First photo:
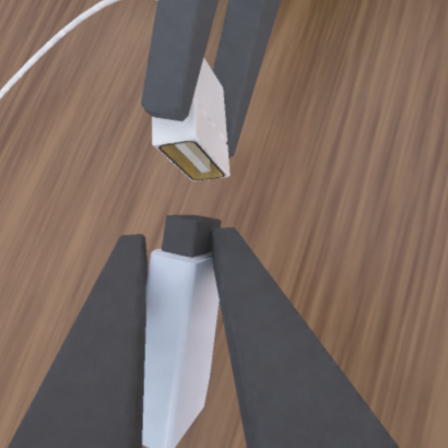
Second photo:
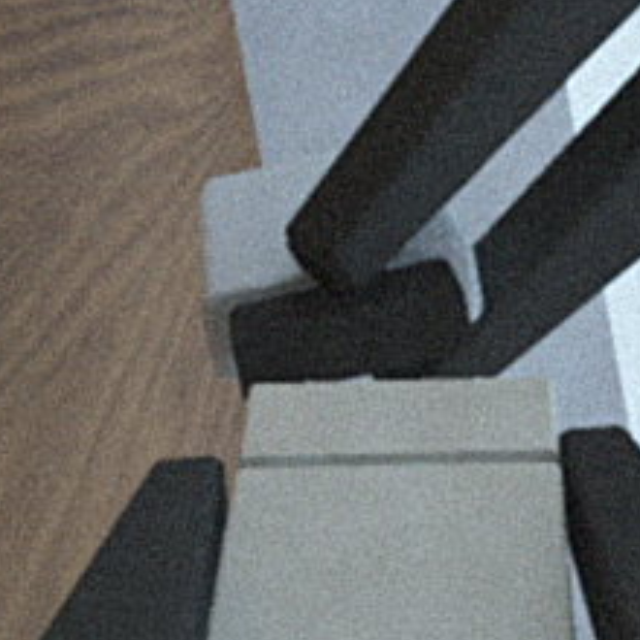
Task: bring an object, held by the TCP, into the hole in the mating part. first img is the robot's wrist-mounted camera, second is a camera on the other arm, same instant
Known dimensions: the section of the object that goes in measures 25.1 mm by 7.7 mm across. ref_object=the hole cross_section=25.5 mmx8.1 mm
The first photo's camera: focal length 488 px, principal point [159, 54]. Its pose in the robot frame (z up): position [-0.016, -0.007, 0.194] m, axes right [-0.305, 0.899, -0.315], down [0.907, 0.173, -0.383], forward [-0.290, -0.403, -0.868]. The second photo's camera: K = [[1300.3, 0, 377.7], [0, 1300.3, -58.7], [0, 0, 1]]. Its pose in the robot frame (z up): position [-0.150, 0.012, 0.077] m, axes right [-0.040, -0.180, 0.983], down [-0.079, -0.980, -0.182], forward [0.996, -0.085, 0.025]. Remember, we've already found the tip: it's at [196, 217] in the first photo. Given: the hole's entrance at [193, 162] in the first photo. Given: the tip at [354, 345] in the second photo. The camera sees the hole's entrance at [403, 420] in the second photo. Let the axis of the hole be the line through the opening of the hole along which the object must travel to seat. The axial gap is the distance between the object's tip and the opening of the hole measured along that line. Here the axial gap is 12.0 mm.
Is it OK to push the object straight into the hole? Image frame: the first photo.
No. Tilt the object's tail end 11° right and 18° toward the camera, pivoting on its tip. Twist it 4° counterclockwise, as seen from its tail end. Shift the object 6.0 mm toward the camera. Then push it straight in.
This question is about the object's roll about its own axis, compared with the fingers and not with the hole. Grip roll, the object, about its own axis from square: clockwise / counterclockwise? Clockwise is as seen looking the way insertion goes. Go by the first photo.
counterclockwise
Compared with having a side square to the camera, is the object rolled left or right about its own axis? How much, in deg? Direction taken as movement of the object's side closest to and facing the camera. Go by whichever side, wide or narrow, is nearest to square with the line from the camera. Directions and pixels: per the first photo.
left, 15°
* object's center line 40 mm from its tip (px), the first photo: [170, 400]
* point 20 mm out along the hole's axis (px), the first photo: [197, 246]
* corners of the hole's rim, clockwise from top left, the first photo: [159, 146], [192, 141], [224, 176], [195, 180]
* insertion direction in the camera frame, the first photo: [0.00, -0.84, 0.55]
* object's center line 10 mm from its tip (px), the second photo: [342, 302]
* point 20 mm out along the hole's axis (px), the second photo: [409, 276]
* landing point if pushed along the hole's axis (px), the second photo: [346, 435]
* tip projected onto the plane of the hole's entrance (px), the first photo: [194, 170]
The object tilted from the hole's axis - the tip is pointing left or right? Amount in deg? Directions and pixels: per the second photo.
right, 11°
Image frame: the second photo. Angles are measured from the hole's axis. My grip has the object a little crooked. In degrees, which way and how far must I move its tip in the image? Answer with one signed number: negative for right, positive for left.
11°
